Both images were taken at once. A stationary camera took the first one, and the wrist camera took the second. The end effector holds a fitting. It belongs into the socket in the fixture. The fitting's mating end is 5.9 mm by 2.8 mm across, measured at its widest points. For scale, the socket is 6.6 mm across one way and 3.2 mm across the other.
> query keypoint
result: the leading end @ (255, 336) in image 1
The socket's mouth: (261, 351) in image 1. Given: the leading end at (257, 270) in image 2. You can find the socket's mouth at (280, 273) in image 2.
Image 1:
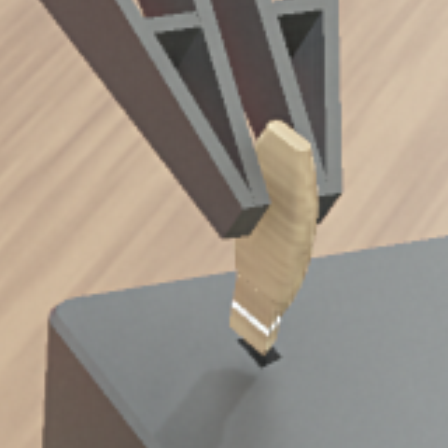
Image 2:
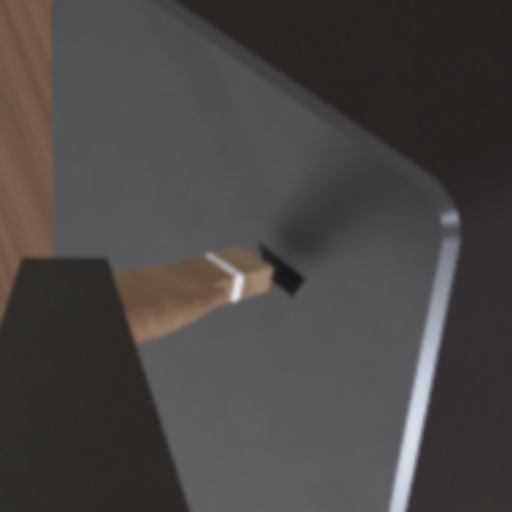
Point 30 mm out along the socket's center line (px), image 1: (283, 106)
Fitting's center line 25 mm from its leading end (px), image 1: (285, 157)
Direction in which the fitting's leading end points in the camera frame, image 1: [-0.05, 0.76, 0.65]
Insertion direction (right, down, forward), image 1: [-0.02, 0.87, 0.50]
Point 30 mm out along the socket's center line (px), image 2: (2, 407)
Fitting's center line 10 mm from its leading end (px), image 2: (158, 297)
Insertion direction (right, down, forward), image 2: [0.82, -0.36, 0.44]
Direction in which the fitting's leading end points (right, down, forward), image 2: [0.91, -0.23, 0.34]
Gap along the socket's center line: 2.3 mm
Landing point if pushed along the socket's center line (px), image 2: (277, 260)
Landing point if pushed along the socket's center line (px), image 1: (254, 355)
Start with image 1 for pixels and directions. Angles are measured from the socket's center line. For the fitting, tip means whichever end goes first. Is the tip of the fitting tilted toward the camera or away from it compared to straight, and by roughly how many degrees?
Away from the camera, 10°
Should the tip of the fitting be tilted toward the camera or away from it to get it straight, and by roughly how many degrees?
Toward the camera, 10°
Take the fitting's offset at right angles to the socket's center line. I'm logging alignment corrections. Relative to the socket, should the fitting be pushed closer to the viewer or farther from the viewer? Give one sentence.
It should be pushed farther from the viewer.
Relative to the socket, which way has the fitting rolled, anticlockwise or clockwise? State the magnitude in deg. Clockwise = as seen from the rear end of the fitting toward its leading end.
Anticlockwise, 17°
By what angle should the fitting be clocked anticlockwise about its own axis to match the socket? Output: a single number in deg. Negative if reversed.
-17
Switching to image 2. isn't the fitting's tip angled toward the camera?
yes
